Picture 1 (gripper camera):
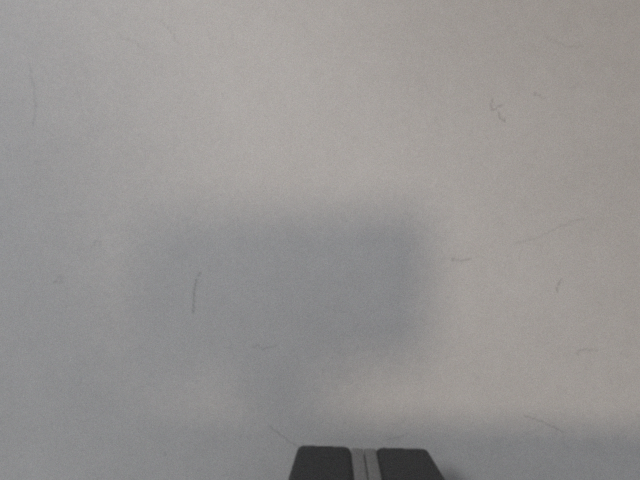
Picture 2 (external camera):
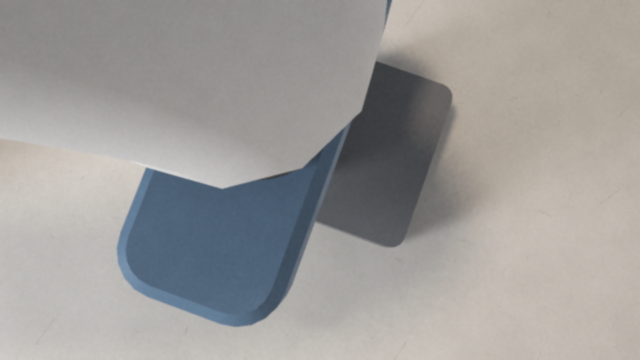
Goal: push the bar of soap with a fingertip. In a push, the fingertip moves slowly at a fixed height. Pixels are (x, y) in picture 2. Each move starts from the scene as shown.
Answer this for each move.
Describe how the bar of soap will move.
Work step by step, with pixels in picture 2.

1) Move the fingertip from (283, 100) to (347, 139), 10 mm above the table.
Center of mass: (373, 154)
The line of the push goes through the center of mass.
That leaves almost no lever to turn it.
Answer: It slides along with almost no turn.

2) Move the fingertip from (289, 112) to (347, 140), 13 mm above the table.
Center of mass: (373, 154)
The line of the push goes through the center of mass.
That leaves almost no lever to turn it.
Answer: It slides along with almost no turn.

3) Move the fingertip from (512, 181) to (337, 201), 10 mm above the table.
Center of mass: (373, 154)
Looking along the push, its line passes 22 mm left of the center of mass.
Pushing on the left turns it clockwise.
Answer: It slides, and turns clockwise by about 30° (seen from above).

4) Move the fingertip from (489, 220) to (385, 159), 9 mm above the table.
Center of mass: (373, 154)
Looking along the push, its line passes 1 mm right of the center of mass.
That leaves almost no lever to turn it.
Answer: It slides along with almost no turn.

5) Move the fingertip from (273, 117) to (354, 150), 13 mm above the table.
Center of mass: (373, 154)
Looking along the push, its line passes 2 mm right of the center of mass.
That leaves almost no lever to turn it.
Answer: It slides along with almost no turn.

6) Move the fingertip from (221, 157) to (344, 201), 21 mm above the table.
Center of mass: (373, 154)
Looking along the push, its line passes 29 mm right of the center of mass.
Pushing on the right turns it counterclockwise.
Answer: It slides, and turns counterclockwise by about 25° (seen from above).
